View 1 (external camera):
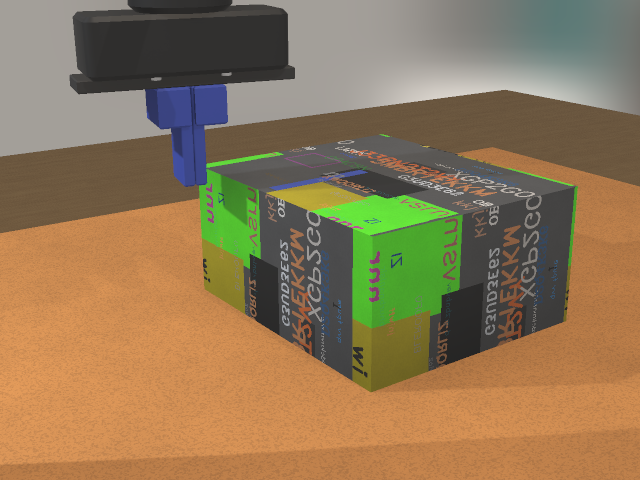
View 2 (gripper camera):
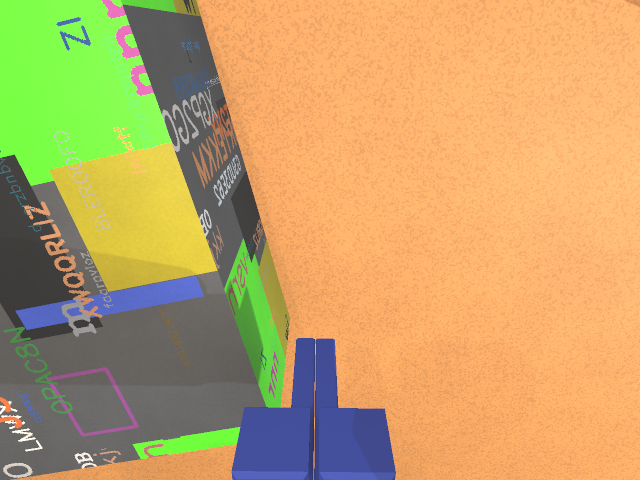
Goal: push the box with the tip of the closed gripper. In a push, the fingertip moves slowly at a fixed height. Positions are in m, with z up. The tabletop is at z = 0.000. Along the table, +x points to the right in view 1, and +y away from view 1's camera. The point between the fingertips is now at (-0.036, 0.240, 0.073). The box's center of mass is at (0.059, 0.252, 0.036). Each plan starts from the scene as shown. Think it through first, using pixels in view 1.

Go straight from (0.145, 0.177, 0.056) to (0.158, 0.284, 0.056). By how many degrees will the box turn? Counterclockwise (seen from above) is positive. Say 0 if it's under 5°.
Center of mass: (377, 241)
Path: (581, 253) to (552, 188)
Looking along the push, its line passes 0.094 m right of the center of mass.
Pushing on the right turns it counterclockwise.
Answer: 26

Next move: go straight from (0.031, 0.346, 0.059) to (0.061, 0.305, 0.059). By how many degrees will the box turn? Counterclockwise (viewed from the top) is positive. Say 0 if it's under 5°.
Center of mass: (377, 241)
Path: (323, 158) to (375, 174)
Looking along the push, its line passes 0.032 m left of the center of mass.
Pushing on the left turns it clockwise.
Answer: -12

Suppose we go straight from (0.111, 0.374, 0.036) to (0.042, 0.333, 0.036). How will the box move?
Center of mass: (377, 241)
Path: (445, 180) to (341, 199)
Looking along the push, its line passes 0.078 m right of the center of mass.
Pushing on the right turns it counterclockwise.
Answer: It slides, and turns counterclockwise by about 20° (seen from above).

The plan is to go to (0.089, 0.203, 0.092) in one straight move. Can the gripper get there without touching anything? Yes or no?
Path of the gripper's tip: (190, 181) to (451, 160)
Height above the table: 0.073 m to 0.092 m
Nothing is in the way.
Answer: Yes
